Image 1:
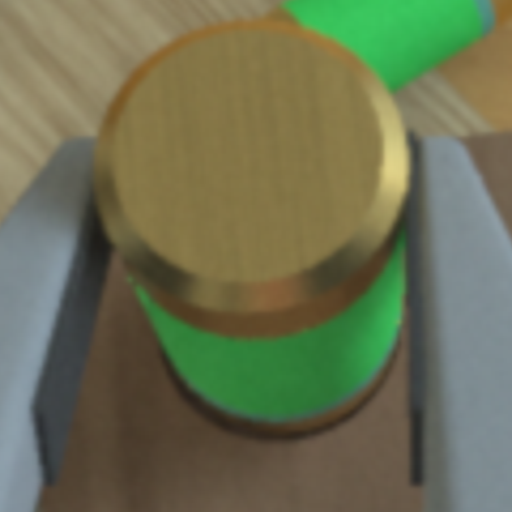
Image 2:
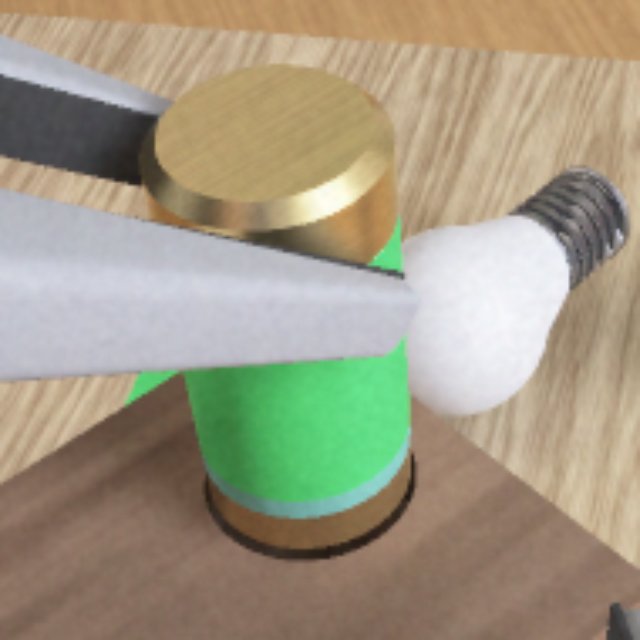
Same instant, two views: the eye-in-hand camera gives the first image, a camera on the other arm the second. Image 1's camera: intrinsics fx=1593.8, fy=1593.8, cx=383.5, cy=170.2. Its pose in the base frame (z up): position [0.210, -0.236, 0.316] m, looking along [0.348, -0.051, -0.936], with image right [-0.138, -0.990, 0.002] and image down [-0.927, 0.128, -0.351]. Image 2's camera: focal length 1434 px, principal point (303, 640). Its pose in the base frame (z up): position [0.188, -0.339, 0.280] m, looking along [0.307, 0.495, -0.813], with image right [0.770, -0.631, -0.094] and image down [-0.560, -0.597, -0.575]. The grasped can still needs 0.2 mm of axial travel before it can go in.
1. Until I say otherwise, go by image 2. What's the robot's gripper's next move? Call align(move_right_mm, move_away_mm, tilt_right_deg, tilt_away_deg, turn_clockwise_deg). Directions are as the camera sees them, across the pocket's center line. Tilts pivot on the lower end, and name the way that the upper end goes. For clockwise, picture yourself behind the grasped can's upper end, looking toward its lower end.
align(-0.1, 0.6, 0, 0, 0)
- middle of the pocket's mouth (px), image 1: (279, 320)
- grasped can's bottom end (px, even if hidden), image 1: (284, 320)
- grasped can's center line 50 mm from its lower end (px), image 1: (252, 170)
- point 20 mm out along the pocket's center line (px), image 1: (268, 269)
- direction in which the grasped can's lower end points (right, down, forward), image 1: [0.00, 0.35, 0.94]
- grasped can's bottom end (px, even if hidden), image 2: (311, 479)
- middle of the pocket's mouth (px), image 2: (309, 477)
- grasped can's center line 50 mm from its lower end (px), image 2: (268, 164)
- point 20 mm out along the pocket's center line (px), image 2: (295, 368)
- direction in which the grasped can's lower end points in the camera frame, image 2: [0.09, 0.58, 0.81]
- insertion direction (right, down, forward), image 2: [0.09, 0.58, 0.81]
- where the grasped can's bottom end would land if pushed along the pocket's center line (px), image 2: (311, 480)
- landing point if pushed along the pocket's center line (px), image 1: (284, 321)
